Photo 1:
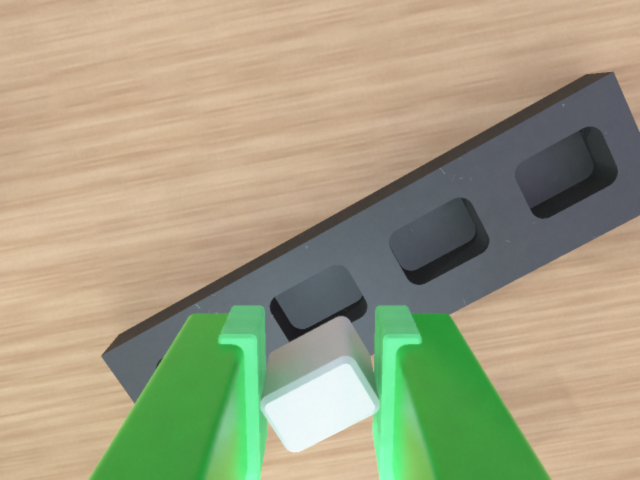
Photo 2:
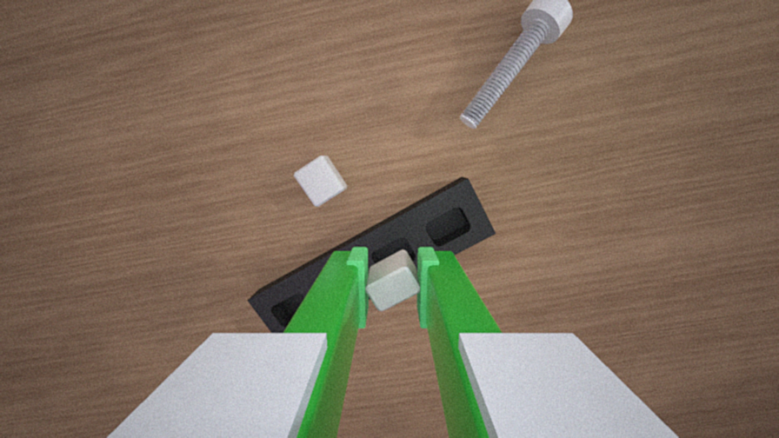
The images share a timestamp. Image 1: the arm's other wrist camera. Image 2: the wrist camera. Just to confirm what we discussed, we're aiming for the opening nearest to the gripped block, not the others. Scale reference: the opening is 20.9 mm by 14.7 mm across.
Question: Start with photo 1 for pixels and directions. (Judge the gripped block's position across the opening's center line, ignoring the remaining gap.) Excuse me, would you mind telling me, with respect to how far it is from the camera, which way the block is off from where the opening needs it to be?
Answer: Too far from the camera

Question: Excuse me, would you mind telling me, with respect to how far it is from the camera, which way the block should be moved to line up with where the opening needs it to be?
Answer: Nearer the camera

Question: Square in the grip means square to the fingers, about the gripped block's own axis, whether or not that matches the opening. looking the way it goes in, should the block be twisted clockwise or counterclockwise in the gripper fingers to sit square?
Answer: clockwise

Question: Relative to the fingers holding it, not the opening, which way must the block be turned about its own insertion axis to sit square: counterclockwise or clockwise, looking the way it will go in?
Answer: Clockwise

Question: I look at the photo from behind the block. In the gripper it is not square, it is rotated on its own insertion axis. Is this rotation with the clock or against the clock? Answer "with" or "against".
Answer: against
